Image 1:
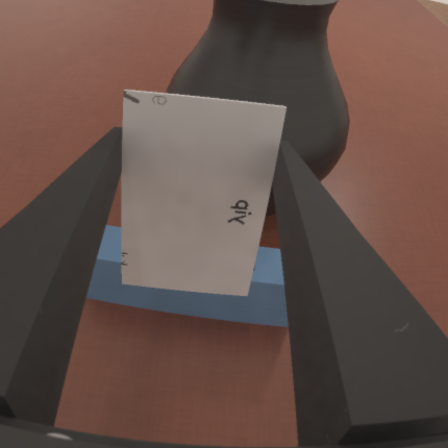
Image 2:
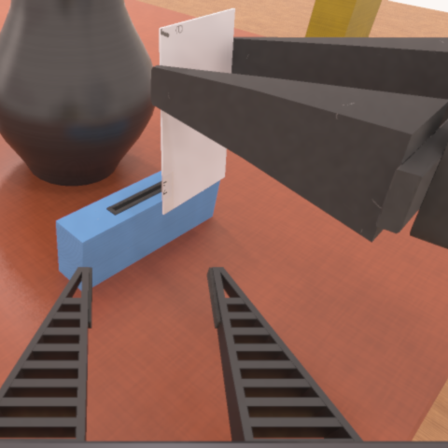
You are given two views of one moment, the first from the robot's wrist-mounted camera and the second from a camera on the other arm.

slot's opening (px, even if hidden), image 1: (195, 256)
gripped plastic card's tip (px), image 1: (184, 290)
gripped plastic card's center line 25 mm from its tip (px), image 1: (189, 245)
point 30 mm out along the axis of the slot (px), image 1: (198, 213)
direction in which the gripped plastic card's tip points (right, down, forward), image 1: [-0.10, 0.88, 0.46]
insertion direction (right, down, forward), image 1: [-0.07, 0.79, 0.60]
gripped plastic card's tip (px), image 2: (195, 194)
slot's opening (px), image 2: (149, 191)
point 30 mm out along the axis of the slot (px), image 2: (153, 146)
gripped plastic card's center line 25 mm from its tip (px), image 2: (196, 150)
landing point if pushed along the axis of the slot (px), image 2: (191, 219)
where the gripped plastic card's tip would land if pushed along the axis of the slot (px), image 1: (183, 311)
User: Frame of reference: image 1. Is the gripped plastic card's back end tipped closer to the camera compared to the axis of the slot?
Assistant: no
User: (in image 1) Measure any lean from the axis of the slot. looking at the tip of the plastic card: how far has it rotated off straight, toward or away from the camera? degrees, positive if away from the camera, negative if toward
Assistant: -10°
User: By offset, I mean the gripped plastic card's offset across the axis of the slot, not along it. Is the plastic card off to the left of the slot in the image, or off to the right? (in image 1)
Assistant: It's off to the left.
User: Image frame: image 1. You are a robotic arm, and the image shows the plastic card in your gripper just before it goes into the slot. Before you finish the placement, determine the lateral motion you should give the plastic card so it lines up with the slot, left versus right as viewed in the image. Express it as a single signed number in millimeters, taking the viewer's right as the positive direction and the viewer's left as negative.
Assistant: +3.7 mm
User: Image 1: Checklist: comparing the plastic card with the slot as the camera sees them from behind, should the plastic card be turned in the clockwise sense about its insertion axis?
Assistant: Yes
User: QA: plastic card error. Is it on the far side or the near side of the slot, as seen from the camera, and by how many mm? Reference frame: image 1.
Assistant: Near side, 34.1 mm
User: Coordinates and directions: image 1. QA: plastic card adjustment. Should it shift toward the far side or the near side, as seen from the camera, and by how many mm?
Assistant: Far side, 34.1 mm
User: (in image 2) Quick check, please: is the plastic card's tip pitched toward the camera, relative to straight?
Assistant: Yes
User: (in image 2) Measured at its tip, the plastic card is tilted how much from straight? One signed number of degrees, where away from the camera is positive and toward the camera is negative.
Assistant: -7°
